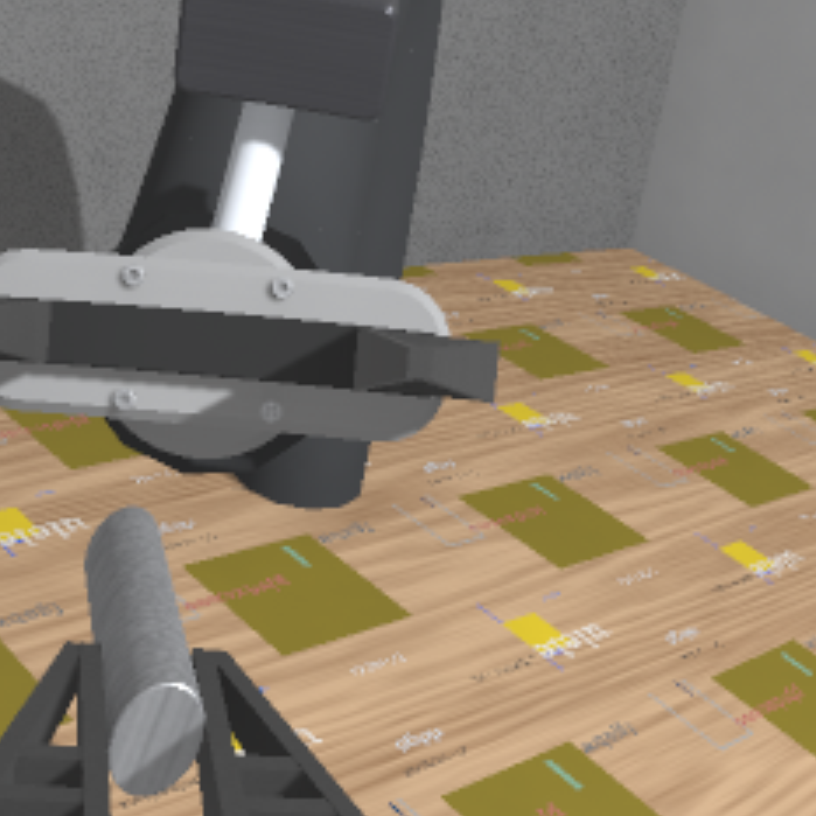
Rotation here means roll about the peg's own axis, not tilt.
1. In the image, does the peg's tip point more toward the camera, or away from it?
away
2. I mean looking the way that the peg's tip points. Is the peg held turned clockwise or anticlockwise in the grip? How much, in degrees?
14 degrees clockwise
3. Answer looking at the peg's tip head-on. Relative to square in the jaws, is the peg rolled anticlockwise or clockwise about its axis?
anticlockwise
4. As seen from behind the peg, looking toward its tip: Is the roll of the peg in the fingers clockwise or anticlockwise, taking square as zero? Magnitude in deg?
14 degrees clockwise
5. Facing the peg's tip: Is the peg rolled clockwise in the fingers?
no
